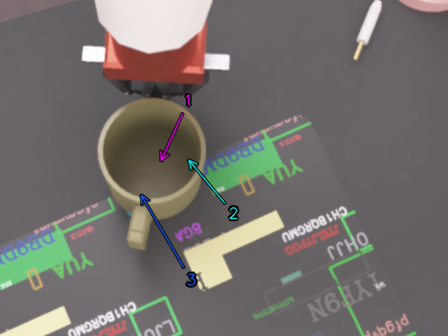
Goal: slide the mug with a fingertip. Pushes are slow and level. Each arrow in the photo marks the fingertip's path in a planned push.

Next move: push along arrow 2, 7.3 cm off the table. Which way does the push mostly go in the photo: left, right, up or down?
up

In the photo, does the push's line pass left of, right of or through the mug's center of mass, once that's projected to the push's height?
Right of it

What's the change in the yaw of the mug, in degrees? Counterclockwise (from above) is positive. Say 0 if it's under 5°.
21
